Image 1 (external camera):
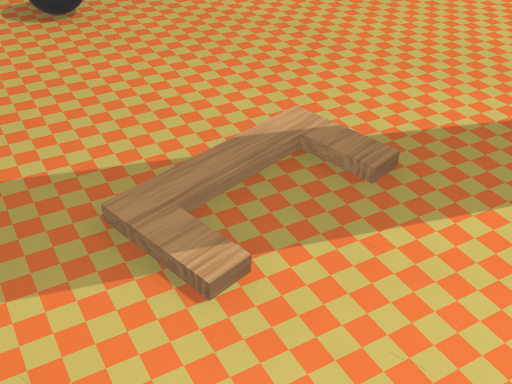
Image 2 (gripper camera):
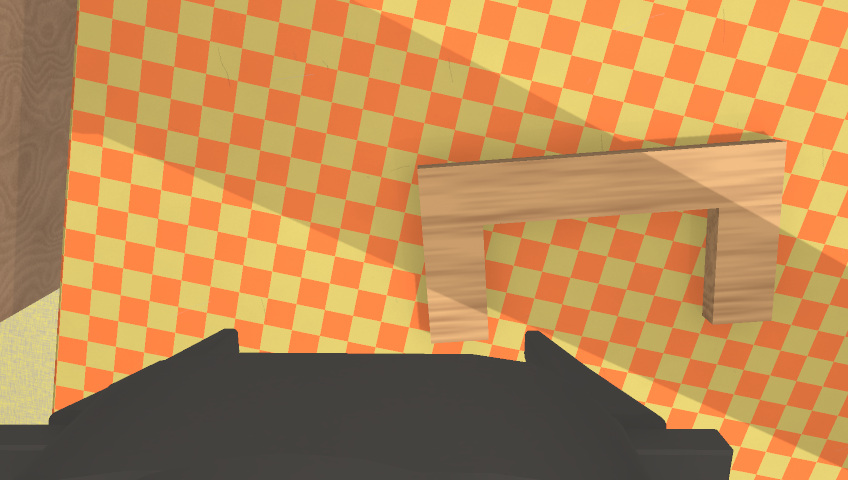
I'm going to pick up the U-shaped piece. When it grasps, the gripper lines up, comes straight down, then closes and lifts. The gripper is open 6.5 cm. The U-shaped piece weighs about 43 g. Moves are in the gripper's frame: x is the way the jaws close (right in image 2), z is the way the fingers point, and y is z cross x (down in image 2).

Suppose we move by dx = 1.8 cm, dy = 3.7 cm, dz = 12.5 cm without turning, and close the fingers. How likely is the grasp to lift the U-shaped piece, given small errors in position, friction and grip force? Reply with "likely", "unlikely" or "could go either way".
could go either way
